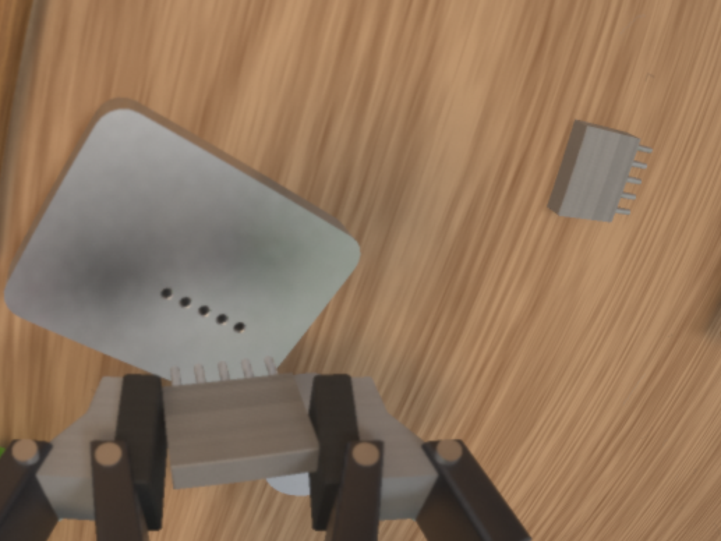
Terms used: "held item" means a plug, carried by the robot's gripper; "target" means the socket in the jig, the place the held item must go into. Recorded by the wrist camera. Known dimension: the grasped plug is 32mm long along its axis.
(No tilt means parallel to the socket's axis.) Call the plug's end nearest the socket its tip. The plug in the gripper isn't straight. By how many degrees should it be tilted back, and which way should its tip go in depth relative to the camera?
1.7°, tip toward the camera
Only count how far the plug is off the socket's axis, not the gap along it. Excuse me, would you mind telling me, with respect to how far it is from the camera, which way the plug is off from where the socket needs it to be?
Too far from the camera
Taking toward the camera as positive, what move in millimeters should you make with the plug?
4.0 mm
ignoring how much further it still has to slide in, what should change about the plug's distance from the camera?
make it closer
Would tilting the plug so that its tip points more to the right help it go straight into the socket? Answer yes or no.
no
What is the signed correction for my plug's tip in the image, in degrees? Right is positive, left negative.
-2.5°
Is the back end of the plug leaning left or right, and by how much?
Left, 2.5°
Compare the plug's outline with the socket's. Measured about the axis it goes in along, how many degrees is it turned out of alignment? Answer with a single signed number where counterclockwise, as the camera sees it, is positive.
+35.4 degrees
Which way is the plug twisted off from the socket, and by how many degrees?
Counterclockwise, 35.4°
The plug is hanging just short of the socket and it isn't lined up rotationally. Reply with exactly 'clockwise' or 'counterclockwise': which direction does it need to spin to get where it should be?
clockwise
